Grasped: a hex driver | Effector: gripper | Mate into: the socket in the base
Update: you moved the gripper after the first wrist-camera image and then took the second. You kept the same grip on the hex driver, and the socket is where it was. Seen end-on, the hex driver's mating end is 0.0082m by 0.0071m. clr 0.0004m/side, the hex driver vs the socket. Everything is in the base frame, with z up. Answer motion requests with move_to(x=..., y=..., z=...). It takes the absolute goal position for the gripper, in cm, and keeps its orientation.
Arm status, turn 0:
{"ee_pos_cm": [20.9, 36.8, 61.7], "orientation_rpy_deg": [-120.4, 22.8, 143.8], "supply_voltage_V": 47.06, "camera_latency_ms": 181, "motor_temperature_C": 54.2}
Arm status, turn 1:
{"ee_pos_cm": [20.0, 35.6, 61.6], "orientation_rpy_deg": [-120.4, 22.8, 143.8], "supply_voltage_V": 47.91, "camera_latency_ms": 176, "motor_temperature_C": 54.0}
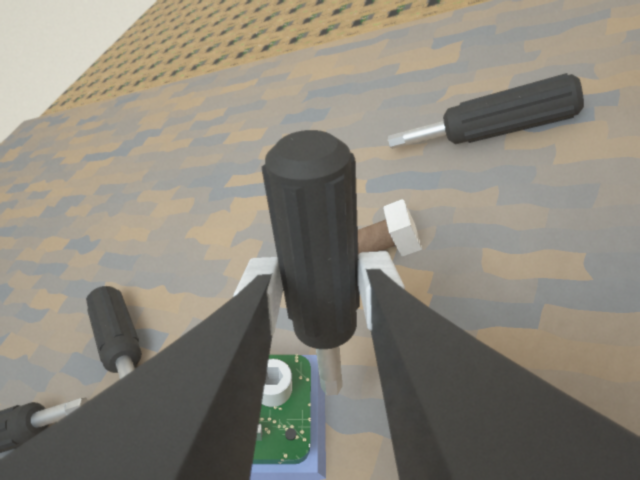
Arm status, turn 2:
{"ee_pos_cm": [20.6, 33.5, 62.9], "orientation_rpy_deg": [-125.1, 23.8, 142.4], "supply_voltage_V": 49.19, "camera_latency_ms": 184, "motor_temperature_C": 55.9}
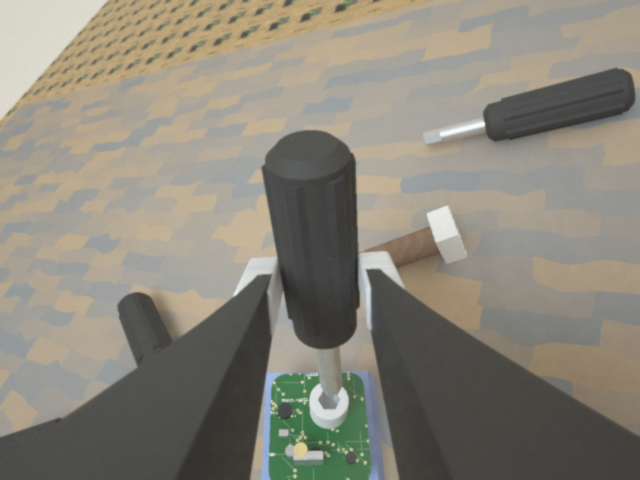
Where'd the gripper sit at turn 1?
[20.0, 35.6, 61.6]

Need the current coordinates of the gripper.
[20.6, 33.5, 62.9]
